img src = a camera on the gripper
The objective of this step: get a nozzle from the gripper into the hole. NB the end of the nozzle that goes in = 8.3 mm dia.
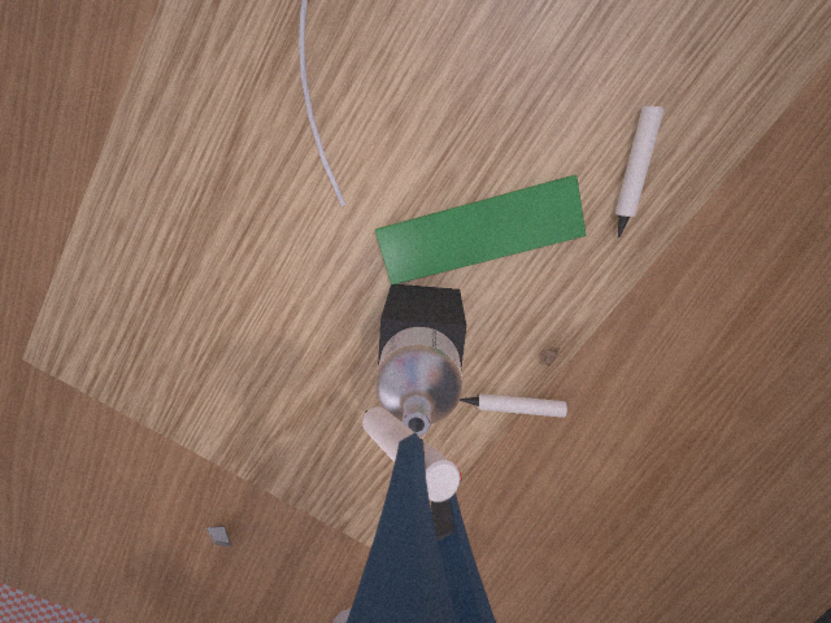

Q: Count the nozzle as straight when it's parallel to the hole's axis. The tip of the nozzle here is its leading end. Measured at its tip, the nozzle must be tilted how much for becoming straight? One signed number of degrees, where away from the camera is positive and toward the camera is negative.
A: -20°

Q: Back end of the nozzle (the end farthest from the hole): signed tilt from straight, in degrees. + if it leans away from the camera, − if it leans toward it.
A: -20°

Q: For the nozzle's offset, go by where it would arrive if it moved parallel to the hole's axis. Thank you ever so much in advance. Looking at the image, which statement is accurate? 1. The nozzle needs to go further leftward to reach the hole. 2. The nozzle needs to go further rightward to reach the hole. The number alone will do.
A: 2

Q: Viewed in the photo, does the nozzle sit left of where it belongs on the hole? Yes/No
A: Yes

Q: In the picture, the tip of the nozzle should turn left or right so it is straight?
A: right

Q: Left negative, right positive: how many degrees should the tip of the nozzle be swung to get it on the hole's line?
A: 21°

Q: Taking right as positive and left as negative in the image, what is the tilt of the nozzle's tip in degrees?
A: -21°

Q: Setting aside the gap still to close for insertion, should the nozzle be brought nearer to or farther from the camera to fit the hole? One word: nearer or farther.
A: farther

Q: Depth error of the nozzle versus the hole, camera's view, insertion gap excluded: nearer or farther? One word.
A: nearer
